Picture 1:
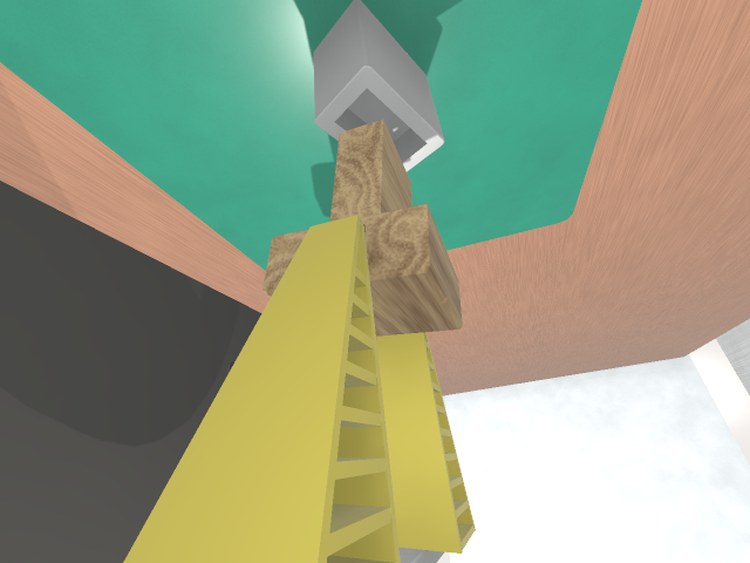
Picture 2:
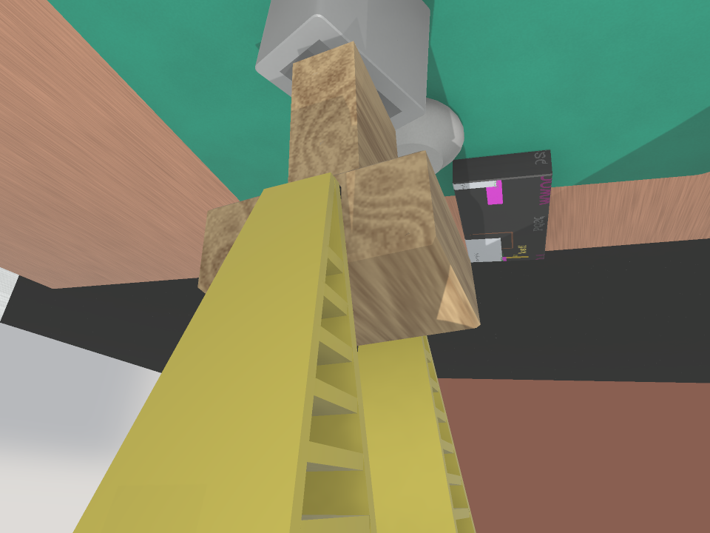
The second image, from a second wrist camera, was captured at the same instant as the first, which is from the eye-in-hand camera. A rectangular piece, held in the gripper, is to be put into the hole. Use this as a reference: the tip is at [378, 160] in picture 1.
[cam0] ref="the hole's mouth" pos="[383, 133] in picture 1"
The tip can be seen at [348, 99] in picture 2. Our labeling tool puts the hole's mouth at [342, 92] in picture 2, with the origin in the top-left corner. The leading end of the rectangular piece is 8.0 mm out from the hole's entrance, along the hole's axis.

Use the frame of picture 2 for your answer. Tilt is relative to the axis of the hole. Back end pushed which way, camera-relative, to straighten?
Away from the camera.
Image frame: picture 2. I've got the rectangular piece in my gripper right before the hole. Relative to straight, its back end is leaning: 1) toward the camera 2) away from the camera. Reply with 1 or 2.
1
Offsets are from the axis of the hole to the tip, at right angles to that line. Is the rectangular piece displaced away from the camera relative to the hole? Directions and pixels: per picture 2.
No
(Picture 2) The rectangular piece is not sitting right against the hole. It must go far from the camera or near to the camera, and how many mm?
Far from the camera, by 6.0 mm.
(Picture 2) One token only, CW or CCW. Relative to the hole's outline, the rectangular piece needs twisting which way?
CCW
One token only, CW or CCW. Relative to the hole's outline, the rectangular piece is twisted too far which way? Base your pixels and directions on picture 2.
CW
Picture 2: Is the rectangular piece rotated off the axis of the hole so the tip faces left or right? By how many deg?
Left, 7°
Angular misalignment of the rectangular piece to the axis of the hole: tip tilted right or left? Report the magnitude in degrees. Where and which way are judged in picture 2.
Left, 7°
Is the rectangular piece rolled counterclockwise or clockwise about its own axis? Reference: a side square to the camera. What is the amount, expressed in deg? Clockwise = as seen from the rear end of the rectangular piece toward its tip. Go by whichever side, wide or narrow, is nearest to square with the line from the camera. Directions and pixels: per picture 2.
Counterclockwise, 21°
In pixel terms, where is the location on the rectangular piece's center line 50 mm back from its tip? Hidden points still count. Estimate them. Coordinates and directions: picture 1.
[374, 276]
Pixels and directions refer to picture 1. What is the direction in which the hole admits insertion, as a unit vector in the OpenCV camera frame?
[-0.10, -0.88, 0.47]
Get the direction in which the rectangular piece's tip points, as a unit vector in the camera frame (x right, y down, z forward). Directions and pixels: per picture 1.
[0.03, -0.90, 0.43]
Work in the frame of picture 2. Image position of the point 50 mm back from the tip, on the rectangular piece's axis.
[353, 260]
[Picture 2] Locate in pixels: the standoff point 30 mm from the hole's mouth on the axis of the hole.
[331, 177]
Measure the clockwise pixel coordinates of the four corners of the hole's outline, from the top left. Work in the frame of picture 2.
[279, 71], [319, 39], [402, 111], [361, 134]
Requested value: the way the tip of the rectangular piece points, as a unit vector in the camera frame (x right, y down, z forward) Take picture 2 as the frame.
[-0.03, -0.89, 0.45]
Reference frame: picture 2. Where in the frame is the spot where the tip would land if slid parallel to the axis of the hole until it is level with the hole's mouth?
[351, 77]
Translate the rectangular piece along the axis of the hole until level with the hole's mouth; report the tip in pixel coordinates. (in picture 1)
[376, 146]
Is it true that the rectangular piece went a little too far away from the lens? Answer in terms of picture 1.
Yes
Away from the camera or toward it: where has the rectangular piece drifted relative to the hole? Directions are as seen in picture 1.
Away from it
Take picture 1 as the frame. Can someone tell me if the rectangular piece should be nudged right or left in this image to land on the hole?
It should be nudged right.
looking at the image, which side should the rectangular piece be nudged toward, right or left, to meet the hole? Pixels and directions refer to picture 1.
right
